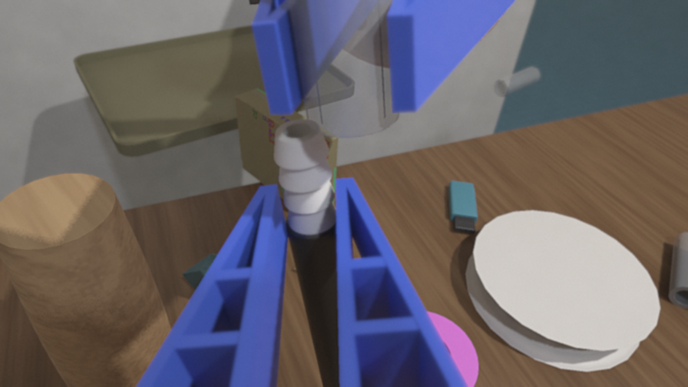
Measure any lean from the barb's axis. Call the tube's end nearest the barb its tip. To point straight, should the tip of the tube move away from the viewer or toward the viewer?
away

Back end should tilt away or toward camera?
toward

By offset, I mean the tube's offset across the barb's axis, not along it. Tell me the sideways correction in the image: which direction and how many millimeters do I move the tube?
Left, 11 mm

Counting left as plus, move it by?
11 mm

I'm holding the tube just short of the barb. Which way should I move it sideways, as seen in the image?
Left.

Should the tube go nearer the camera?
No

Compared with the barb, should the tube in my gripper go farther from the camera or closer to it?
It should go farther from the camera.
